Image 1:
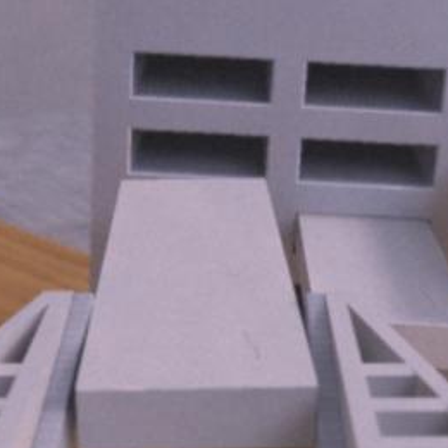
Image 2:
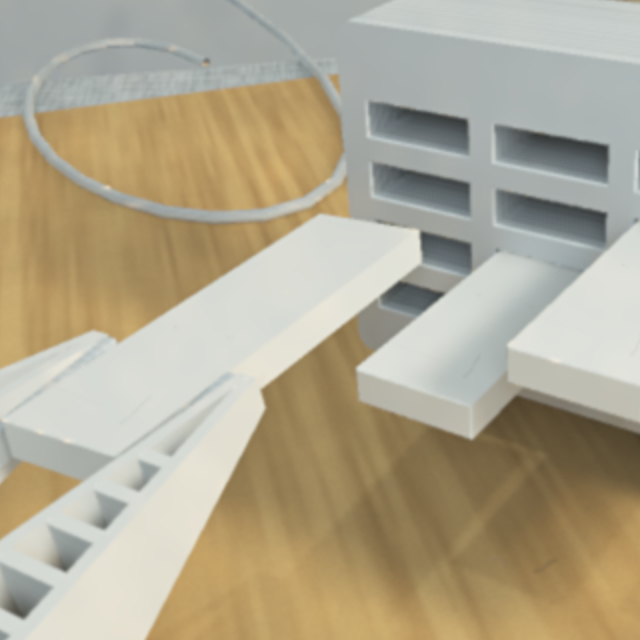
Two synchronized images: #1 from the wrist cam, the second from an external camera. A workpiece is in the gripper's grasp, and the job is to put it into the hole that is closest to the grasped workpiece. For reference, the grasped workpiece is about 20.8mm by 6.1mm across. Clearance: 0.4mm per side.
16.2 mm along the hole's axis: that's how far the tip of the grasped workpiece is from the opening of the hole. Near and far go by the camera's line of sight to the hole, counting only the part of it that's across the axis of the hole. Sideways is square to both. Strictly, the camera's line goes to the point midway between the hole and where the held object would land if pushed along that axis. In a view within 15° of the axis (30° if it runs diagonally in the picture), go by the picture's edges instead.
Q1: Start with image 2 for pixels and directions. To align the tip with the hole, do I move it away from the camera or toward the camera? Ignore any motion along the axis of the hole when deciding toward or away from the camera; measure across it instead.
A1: Toward
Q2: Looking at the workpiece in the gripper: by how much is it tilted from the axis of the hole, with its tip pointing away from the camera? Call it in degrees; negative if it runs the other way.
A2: 2.5
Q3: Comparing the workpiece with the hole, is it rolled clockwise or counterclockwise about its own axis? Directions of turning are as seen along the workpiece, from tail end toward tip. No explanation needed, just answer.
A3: Counterclockwise
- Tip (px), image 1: (193, 199)
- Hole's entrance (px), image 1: (198, 154)
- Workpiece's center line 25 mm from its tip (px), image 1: (194, 249)
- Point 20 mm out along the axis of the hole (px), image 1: (194, 188)
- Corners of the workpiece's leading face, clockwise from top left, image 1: (121, 179), (264, 178), (264, 218), (122, 220)
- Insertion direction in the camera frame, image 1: [0.00, -0.28, 0.96]
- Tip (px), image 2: (370, 237)
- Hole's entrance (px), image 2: (419, 190)
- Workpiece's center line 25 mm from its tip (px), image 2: (287, 296)
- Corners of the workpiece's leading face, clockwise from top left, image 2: (320, 213), (419, 229), (422, 261), (324, 244)
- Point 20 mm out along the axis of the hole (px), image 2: (357, 231)
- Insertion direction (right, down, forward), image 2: [0.54, -0.42, 0.73]
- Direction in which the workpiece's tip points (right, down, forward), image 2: [0.51, -0.41, 0.76]
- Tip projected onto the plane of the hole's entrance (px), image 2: (419, 203)
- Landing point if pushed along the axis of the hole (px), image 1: (197, 171)
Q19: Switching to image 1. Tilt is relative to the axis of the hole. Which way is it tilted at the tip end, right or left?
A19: left
